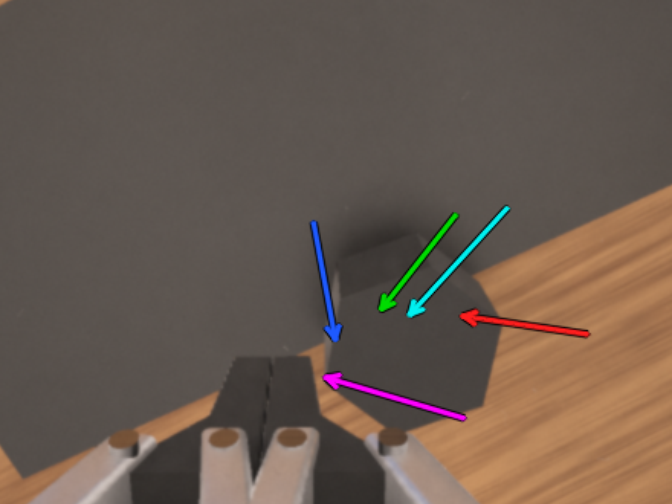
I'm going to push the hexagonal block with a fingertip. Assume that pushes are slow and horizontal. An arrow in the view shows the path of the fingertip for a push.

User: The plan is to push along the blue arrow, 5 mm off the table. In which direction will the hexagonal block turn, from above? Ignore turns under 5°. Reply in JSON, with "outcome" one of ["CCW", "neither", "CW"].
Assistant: {"outcome": "CCW"}

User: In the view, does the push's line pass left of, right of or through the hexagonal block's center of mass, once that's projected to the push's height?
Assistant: Left of it

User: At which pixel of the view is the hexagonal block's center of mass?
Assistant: [406, 330]

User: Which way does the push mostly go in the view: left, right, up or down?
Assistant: down

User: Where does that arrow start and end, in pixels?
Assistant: From [313, 223] to [335, 339]
